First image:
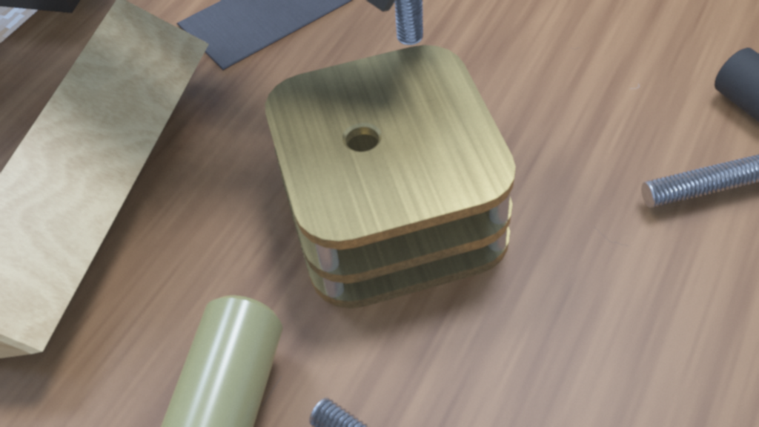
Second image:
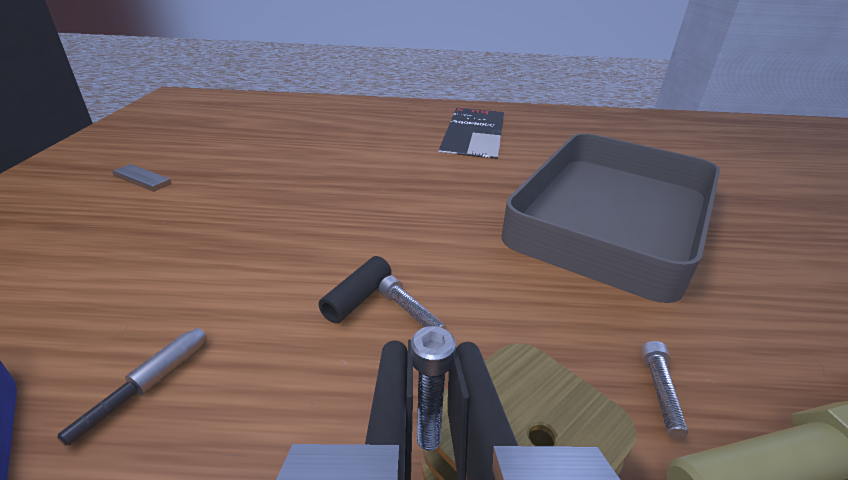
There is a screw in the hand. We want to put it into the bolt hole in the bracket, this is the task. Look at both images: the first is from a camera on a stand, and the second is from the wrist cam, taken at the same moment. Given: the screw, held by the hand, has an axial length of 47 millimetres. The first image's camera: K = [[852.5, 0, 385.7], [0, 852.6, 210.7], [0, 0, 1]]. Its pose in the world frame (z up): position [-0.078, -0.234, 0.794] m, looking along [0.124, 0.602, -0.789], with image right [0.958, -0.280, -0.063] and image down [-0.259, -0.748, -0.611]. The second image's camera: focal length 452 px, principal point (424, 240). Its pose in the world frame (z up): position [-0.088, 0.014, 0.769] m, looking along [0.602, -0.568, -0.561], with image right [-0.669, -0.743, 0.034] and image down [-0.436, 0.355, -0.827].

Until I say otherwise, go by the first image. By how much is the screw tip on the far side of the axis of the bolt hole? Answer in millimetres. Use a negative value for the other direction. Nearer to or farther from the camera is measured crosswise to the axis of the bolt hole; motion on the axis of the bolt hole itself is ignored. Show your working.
The first image: tip at (410, 36), bolt hole at (362, 137)
The second image: tip at (428, 440), bolt hole at (542, 435)
Let g be the gap along the axis, d the offset away from the first image's camera, and s the offset to the right in the first image
s ≈ 15.7 mm
In the first image it looks 27.1 mm out along the axis: 0.68 g + 0.73 d - 0.04 s = 27.1
In the second image it looks -16.1 mm out along the axis: 0.58 g - 0.67 d + 0.46 s = -16.1
Solving: g = 1.8 mm, d = 36.3 mm
So: 36.3
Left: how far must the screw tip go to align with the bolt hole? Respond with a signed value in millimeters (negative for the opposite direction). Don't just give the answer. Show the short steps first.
Tip at (410, 36), bolt hole at (362, 137)
Gap along the axis ≈ 1.8 mm
Pushed straight in, it lands at (410, 41)
Its miss has a component of 56.1 px right
Scale that way ≈ 3.58 px/mm
Offset = 56.1 / 3.58 = 15.7 mm
So: 15.7
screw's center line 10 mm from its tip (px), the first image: (408, 9)
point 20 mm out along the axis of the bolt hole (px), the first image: (355, 82)
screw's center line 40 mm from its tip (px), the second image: (432, 357)
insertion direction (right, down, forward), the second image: [-0.03, 0.83, 0.56]
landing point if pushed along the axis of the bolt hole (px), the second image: (428, 443)
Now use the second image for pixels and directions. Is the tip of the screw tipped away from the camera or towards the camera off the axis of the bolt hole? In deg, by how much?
0 degrees
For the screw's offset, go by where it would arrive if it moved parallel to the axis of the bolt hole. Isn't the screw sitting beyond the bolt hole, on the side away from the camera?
No
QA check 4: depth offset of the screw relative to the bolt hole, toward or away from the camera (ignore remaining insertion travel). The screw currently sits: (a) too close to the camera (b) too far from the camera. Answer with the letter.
a
